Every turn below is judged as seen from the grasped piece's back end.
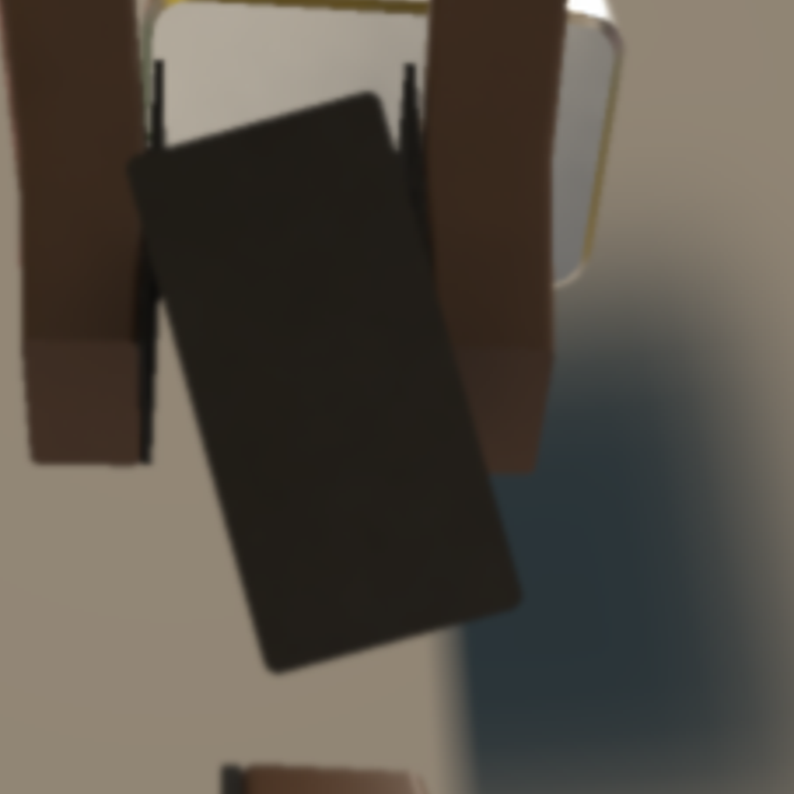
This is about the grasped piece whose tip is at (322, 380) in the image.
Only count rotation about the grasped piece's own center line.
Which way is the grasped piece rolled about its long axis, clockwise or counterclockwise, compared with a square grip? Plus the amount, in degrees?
Clockwise, 17°
